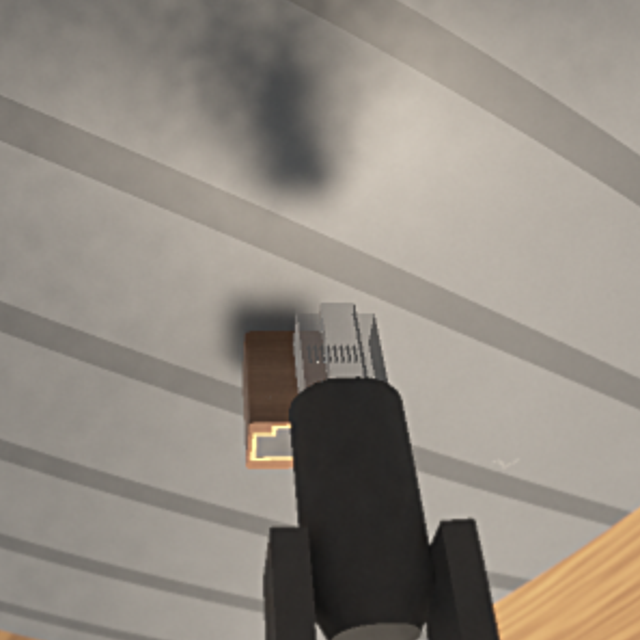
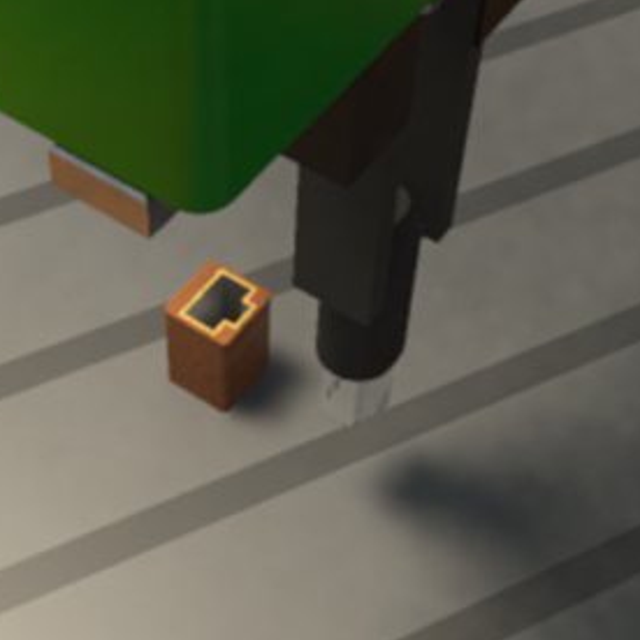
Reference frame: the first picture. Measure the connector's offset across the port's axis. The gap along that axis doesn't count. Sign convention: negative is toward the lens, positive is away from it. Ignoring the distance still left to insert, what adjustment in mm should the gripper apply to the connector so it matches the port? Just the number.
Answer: 31
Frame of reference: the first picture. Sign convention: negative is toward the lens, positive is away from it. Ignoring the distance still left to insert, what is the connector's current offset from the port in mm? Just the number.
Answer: -31
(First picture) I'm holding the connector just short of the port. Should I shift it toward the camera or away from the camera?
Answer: I should shift it away from the camera.
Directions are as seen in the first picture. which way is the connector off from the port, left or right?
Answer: right
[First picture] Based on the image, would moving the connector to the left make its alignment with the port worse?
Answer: No
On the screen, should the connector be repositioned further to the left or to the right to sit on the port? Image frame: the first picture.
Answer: It should be repositioned further to the left.
